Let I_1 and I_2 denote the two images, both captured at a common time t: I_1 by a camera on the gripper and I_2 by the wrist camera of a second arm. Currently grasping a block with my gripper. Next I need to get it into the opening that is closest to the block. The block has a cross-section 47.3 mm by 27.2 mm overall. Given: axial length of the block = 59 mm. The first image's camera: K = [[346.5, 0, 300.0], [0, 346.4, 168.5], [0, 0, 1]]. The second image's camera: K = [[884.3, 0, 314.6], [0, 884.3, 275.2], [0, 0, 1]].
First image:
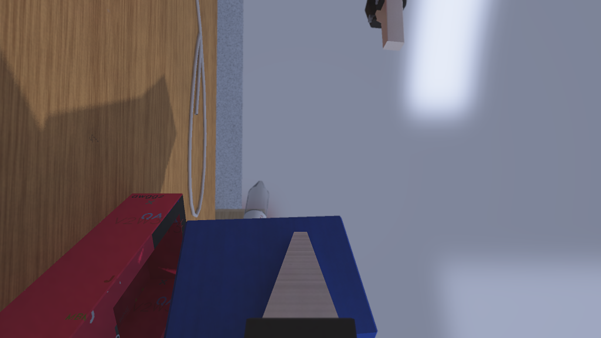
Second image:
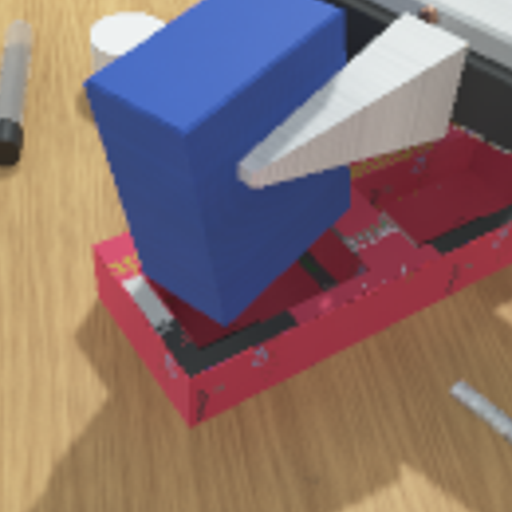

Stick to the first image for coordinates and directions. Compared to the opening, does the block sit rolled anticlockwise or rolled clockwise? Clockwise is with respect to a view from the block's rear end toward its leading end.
Anticlockwise
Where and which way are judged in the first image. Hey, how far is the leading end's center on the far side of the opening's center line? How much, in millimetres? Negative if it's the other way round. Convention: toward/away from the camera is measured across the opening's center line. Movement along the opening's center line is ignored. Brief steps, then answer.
The first image: leading end at (180, 300), opening at (160, 289)
The second image: leading end at (249, 241), opening at (256, 269)
Let g be the gap along the axis, d the offset away from the first image's camera, and s the offset downward in the first image
s ≈ 3.2 mm
In the first image it looks 6.8 mm out along the axis: 0.93 g + 0.36 d = 6.8
In the second image it looks -2.1 mm across the axis (right is positive): -1.0 d + 0.08 s = -2.1
Solving: g = 6.4 mm, d = 2.4 mm
So: +2.4
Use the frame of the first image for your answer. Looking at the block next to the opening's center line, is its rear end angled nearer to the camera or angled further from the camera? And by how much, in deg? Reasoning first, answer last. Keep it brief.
If it were straight, the block would be seen about 72° from end-on
It's seen about 80° from end-on
Its rear end leans 80 - 72 = 8° further from the camera, so its leading end points nearer to the camera
So: 8° further
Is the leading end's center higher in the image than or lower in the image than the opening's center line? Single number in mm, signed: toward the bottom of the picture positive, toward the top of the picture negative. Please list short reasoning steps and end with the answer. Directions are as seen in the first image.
Leading end at (180, 300), opening at (160, 289)
Gap along the axis ≈ 6.3 mm
Pushed straight in, it lands at (161, 300)
Its miss has a component of 10.3 px toward the bottom of the picture
Scale that way ≈ 3.23 px/mm
Offset = 10.3 / 3.23 = 3.2 mm
So: +3.2
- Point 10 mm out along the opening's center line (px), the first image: (190, 289)
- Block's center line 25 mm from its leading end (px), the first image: (255, 295)
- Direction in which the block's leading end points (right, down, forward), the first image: [-0.99, 0.01, -0.15]
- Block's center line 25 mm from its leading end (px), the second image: (237, 167)
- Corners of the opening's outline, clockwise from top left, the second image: (138, 268), (304, 200), (370, 270), (200, 350)
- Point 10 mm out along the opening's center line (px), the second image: (258, 241)
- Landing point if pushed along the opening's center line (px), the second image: (248, 259)
